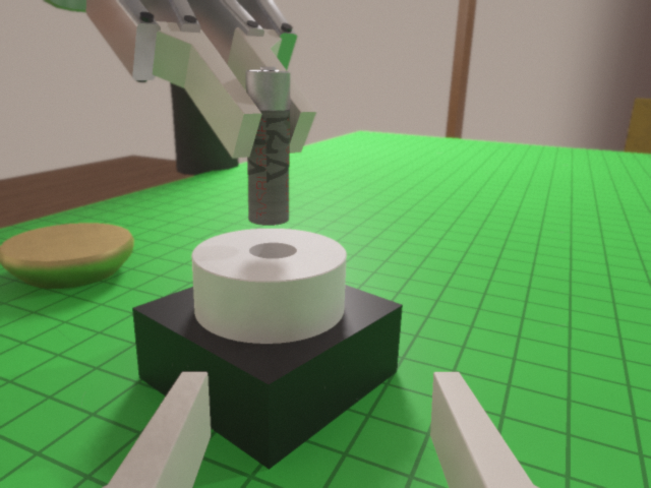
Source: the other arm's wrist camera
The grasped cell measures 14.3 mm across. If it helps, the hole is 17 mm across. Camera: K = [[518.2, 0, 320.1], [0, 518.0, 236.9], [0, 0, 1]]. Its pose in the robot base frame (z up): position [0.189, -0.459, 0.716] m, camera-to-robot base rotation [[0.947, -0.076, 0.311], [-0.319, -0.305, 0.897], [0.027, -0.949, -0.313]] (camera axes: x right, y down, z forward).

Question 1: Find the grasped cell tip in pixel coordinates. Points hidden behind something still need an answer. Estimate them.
[268, 220]

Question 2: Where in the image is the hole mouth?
[273, 250]

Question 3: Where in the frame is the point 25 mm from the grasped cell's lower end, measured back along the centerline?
[268, 149]

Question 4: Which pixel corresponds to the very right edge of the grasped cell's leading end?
[289, 220]

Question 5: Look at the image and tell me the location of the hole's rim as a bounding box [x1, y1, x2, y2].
[248, 242, 297, 258]

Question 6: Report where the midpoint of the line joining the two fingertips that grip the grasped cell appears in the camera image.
[274, 134]

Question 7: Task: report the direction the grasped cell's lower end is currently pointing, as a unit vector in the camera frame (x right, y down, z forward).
[-0.03, 0.95, 0.31]

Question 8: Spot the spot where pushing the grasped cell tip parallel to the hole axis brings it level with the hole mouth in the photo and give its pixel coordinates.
[268, 248]

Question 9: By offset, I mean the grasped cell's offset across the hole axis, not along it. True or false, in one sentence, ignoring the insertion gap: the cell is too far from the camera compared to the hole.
True, it is too far from the camera.

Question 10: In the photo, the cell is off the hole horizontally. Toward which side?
The left side

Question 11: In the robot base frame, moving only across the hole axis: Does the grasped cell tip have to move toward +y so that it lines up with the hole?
no

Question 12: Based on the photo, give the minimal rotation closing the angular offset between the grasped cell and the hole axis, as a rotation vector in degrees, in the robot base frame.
[0, 0, 0]

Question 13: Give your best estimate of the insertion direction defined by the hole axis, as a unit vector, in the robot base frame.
[0.00, 0.00, -1.00]

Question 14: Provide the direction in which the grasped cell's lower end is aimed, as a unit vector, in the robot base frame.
[0.00, 0.00, -1.00]

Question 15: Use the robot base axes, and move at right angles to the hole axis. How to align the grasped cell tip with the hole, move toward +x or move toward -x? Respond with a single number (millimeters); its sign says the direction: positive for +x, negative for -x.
1
